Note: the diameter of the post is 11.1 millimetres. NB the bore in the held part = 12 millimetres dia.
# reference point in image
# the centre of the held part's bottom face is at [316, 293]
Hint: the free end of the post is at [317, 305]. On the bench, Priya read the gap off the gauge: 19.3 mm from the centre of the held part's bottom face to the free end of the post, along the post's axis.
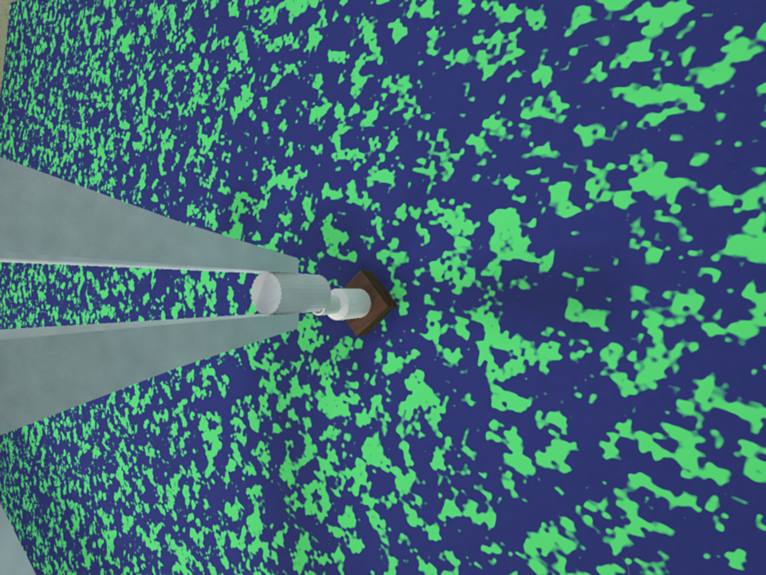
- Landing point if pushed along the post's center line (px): [341, 292]
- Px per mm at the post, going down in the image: 1.8
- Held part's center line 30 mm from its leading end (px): [267, 293]
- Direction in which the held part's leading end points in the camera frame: [0.51, 0.01, 0.86]
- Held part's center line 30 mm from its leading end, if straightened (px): [267, 293]
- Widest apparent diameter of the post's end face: 20 px
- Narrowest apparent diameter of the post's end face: 15 px

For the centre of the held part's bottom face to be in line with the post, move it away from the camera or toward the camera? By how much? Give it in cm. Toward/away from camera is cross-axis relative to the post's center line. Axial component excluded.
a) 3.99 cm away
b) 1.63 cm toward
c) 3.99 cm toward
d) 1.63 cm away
d
